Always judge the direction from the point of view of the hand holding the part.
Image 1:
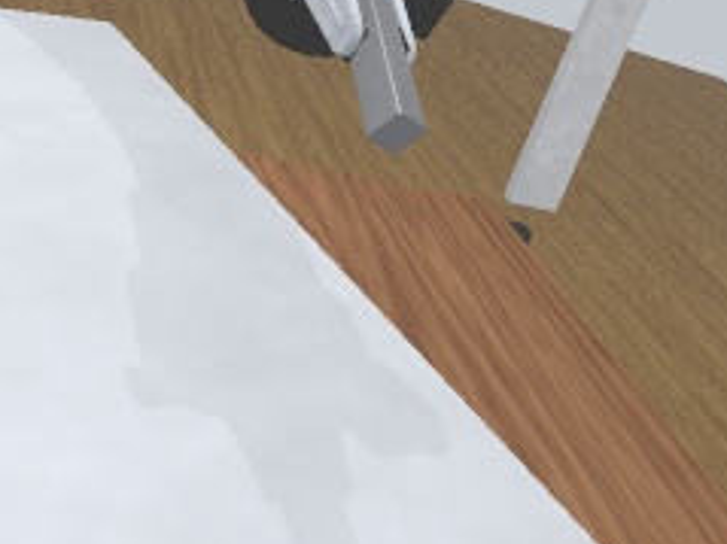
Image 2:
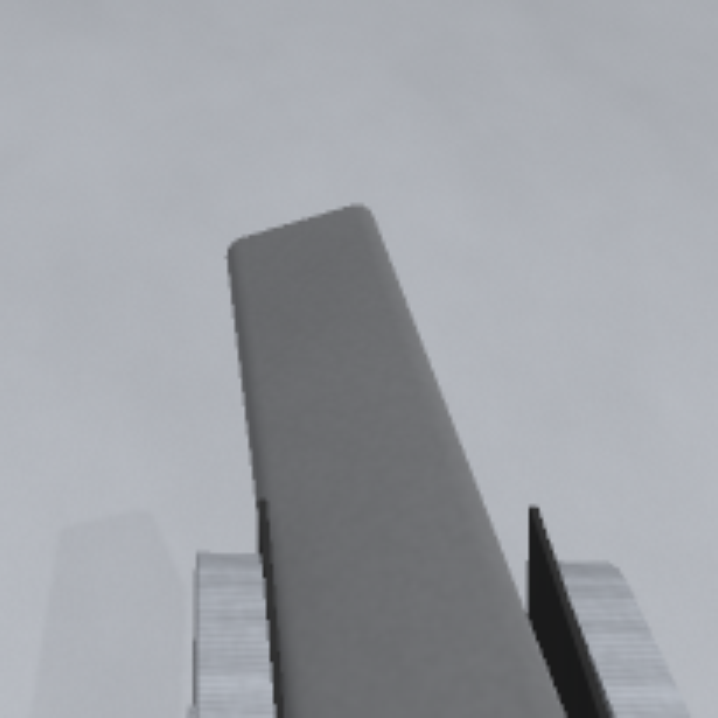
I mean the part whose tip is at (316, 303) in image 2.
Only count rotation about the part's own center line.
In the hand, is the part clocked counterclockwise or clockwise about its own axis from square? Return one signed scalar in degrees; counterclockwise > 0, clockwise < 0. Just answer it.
16
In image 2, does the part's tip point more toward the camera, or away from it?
Away
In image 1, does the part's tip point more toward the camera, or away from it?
Toward
